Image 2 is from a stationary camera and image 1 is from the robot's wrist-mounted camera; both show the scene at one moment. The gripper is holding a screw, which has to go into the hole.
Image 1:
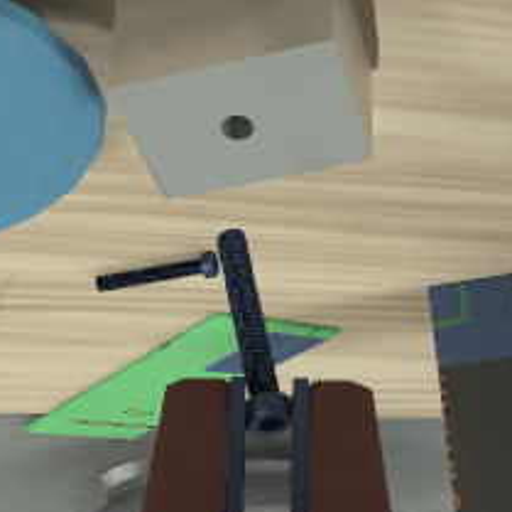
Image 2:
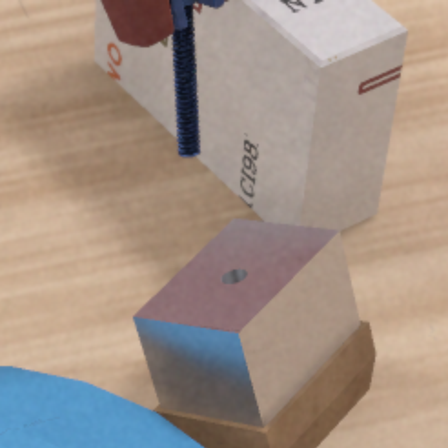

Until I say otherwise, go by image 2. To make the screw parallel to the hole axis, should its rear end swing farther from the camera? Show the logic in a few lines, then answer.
If it were straight, the screw would be seen about 64° from end-on
It's seen about 68° from end-on
Its rear end leans 68 - 64 = 4° farther from the camera, so its tip points closer to the camera
=> No

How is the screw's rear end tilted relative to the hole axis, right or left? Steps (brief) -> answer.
Tip at [189, 153]
10 mm back along its center line: [185, 76]
If it were straight, that would be at [169, 81]
The difference has a component of 16.2 px right
At about 8.15 px/mm, that's 16.2 / 8.15 = 2.0 mm
Its rear end leans asin(2.0 / 10) = 12° that way, so its tip points left
=> Right

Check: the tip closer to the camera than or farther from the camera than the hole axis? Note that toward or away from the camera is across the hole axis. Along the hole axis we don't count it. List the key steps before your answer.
Image 2: tip at [189, 153], hole at [234, 276]
Image 1: tip at [230, 237], hole at [237, 127]
Let g be the gap along the axis, d the offset away from image 2's camera, and s the offset to the right in image 2
s ≈ -1.5 mm
In image 2 it looks 16.4 mm out along the axis: 0.87 g + 0.49 d = 16.4
In image 1 it looks 10.4 mm out along the axis: 0.7 g - 0.63 d + 0.34 s = 10.4
Solving: g = 17.6 mm, d = 2.2 mm
=> Farther

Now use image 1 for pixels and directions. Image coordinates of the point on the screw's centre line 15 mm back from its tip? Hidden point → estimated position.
[257, 364]

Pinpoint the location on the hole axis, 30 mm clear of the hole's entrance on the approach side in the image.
[228, 355]

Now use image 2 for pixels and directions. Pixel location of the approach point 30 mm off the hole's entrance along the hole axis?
[178, 68]

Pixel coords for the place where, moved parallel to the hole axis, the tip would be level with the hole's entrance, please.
[221, 271]

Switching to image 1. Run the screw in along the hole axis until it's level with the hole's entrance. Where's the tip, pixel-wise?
[235, 109]
